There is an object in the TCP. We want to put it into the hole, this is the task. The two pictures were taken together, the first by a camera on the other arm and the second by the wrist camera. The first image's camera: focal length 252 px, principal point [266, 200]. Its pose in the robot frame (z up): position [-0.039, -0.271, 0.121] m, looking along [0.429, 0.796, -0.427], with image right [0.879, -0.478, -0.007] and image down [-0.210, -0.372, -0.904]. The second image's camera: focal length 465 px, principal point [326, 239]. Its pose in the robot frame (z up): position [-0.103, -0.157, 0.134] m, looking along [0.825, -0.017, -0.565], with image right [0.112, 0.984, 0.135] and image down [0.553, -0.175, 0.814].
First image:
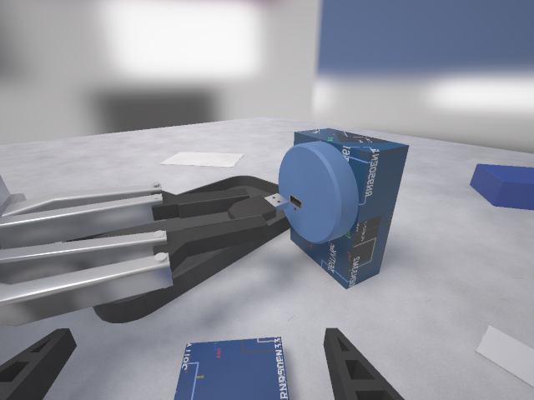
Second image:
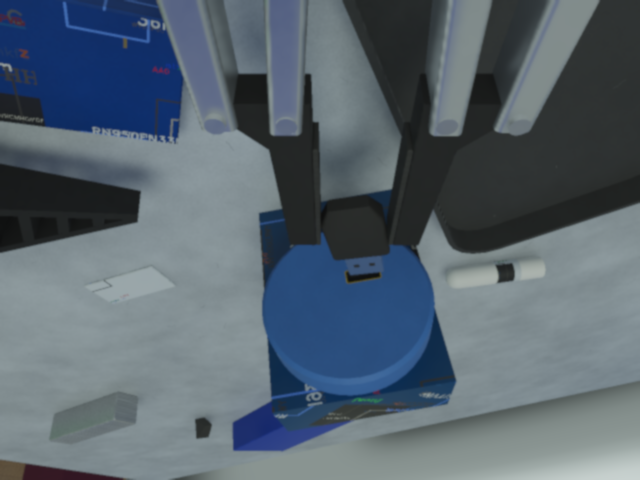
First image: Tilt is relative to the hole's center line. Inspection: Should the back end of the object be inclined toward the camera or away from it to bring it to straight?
The back end should be inclined 4° away from the camera.
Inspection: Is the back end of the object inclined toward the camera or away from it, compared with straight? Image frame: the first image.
The back end is inclined 4° toward the camera.
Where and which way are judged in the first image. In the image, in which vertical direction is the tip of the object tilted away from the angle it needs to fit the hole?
Up
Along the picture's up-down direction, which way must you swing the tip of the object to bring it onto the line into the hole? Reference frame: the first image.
Downward
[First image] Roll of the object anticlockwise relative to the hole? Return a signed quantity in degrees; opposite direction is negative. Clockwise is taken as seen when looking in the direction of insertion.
-8
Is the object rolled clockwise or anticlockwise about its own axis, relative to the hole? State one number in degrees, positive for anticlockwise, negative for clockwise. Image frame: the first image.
-8
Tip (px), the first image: [283, 200]
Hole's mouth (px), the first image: [295, 201]
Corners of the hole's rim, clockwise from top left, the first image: [290, 195], [301, 202], [300, 208], [290, 201]
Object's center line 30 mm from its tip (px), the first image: [242, 214]
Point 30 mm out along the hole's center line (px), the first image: [254, 212]
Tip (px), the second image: [366, 268]
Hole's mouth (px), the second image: [363, 274]
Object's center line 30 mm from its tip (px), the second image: [351, 216]
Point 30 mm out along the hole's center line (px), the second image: [358, 228]
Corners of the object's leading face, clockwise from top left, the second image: [349, 264], [383, 261], [384, 271], [349, 275]
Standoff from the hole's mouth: 8.8 mm
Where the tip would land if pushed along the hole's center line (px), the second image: [367, 280]
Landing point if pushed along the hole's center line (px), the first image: [294, 197]
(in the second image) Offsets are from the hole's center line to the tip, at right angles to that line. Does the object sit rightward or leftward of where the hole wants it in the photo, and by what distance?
Rightward, 1.5 mm
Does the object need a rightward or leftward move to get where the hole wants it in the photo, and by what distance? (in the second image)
Leftward, 1.5 mm
